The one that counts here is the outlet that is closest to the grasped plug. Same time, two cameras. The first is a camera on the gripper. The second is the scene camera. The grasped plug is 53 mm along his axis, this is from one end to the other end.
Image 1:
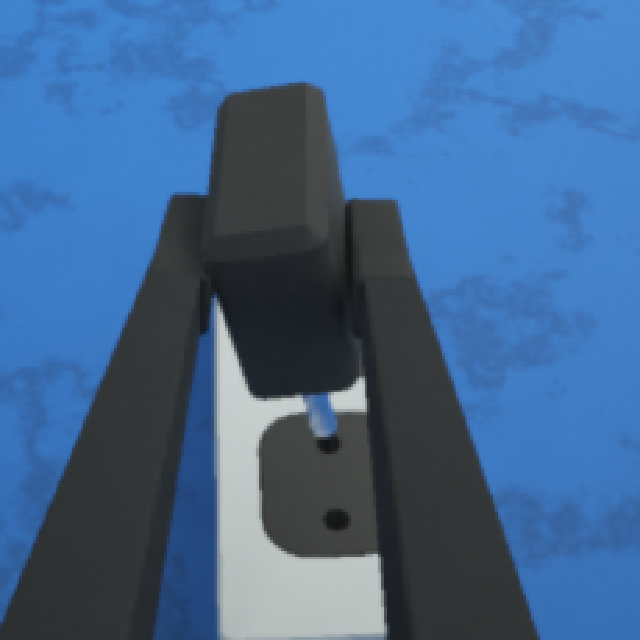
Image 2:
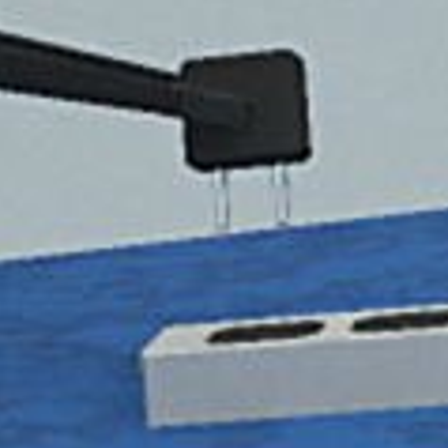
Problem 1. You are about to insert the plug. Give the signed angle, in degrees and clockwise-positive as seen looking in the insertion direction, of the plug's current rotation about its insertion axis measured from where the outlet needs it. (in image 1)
+4°
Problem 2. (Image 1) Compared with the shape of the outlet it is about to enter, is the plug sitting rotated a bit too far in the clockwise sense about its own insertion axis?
Yes
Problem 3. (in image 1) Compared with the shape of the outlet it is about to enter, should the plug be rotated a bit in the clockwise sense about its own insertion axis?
No
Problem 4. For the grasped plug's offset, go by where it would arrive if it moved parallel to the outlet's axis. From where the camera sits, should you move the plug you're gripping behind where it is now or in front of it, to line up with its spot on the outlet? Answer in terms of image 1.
Behind
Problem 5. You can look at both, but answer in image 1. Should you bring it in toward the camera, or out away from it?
Out away from it
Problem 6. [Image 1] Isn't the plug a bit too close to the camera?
Yes
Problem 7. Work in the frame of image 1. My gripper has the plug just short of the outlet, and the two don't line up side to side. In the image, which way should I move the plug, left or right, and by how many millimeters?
Right, 3 mm
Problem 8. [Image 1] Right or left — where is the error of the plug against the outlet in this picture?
Left
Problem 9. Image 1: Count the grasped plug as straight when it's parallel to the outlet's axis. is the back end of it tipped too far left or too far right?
left
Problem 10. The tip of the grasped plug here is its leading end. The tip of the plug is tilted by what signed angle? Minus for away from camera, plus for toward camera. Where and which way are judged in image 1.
-2°
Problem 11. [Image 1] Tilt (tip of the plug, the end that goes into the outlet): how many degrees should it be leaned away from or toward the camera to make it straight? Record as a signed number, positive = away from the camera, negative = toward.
-2°
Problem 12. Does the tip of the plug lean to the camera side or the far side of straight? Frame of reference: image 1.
It leans to the far side, by 2°.
